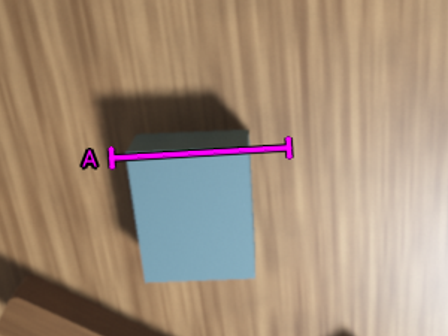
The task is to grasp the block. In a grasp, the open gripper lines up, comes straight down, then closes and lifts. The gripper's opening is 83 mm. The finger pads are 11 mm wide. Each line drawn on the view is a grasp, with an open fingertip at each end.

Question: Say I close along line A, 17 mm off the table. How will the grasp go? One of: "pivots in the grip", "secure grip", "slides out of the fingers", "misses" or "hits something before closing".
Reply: secure grip
